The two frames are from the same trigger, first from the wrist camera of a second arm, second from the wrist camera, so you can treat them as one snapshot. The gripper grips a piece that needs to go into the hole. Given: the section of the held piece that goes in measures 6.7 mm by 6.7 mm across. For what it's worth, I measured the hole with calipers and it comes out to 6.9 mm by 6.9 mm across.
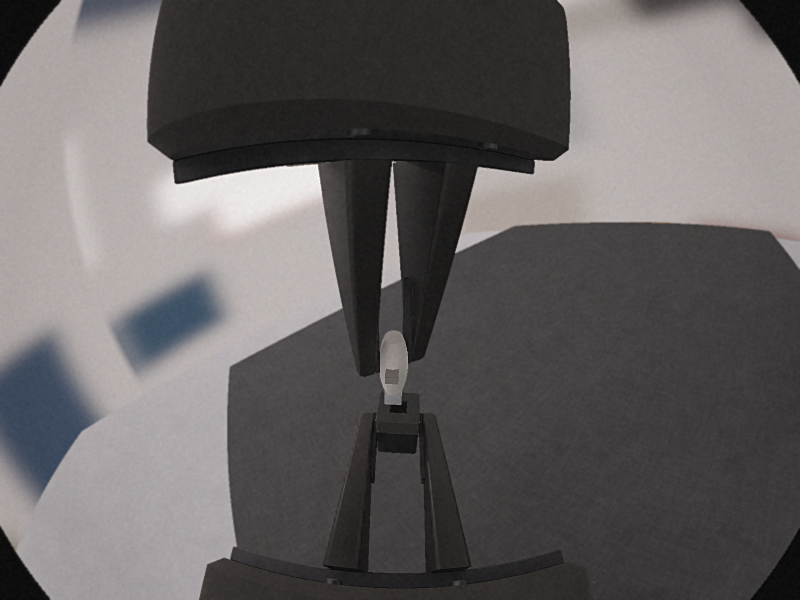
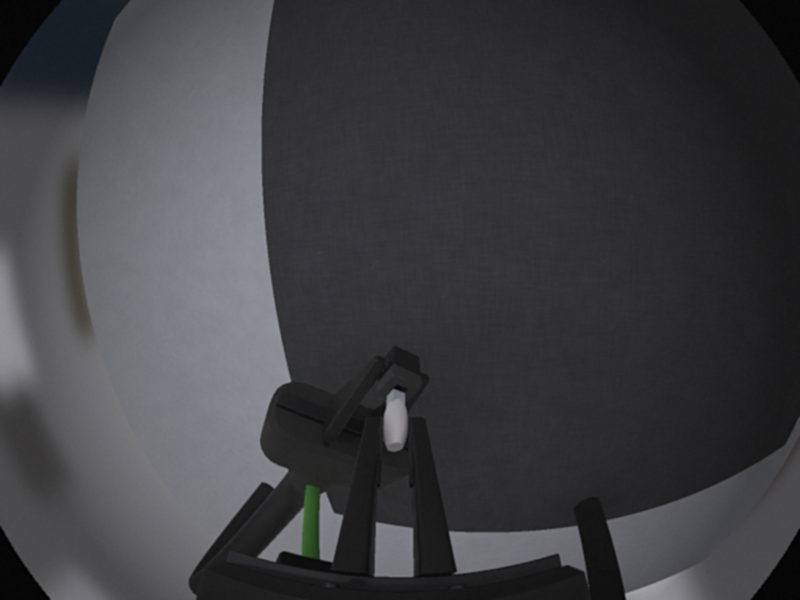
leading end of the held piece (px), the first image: (393, 399)
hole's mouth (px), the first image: (398, 406)
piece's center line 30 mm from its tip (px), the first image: (393, 340)
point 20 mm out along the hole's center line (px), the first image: (399, 371)
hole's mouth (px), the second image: (399, 390)
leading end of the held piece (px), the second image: (395, 394)
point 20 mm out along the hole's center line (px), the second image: (399, 421)
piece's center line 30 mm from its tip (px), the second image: (395, 444)
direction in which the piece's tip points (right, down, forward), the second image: [0.00, -0.52, 0.85]
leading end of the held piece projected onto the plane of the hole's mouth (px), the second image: (395, 388)
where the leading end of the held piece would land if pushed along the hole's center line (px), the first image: (393, 405)
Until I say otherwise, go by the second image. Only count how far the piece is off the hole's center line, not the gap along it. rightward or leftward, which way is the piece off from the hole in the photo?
leftward
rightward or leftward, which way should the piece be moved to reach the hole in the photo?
rightward
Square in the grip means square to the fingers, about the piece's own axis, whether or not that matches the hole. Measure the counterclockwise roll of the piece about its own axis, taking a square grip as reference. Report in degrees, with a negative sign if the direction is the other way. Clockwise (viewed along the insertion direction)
-30
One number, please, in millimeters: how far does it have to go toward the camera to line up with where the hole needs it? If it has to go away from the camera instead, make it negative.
-1.4 mm
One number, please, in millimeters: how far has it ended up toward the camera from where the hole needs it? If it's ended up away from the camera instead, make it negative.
+1.4 mm
